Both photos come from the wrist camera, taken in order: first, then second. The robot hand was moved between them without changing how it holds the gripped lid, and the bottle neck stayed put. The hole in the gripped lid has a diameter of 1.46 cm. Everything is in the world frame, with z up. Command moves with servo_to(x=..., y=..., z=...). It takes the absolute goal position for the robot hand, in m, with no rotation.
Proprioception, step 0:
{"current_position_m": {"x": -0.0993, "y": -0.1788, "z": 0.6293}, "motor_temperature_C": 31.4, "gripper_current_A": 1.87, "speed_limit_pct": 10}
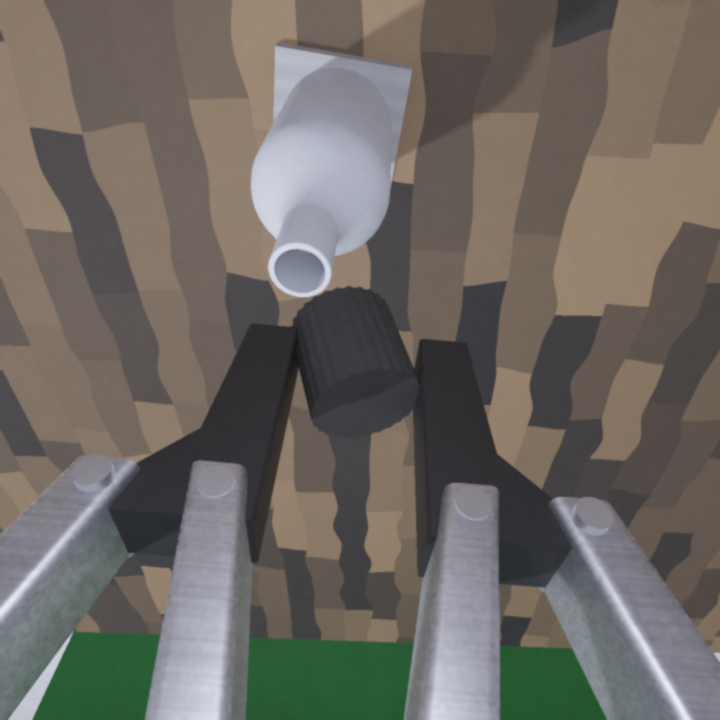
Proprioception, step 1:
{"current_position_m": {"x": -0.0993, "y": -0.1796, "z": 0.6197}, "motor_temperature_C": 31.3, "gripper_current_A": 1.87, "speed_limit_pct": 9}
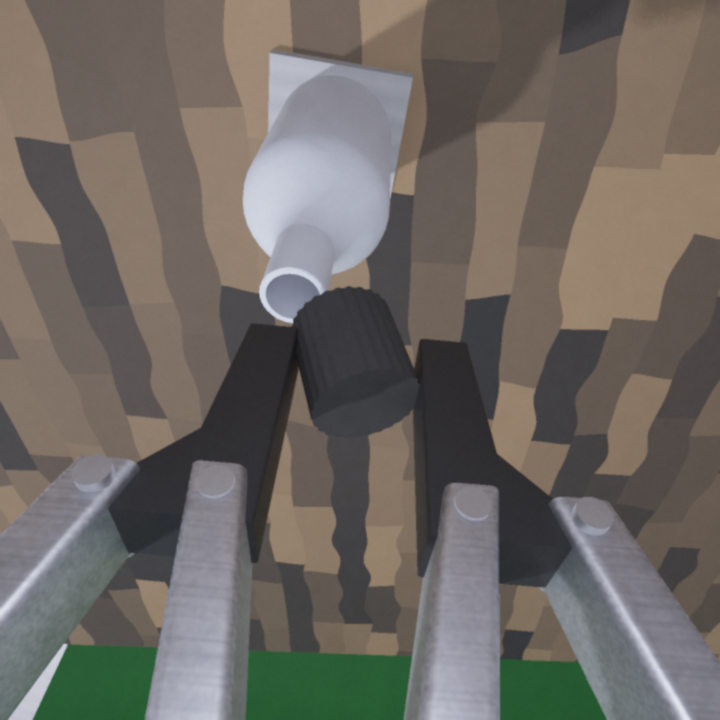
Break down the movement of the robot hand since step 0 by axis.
{"x": 0.0000, "y": -0.0008, "z": -0.0096}
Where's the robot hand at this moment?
{"x": -0.0993, "y": -0.1796, "z": 0.6197}
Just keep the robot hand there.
servo_to(x=-0.0993, y=-0.1796, z=0.6197)
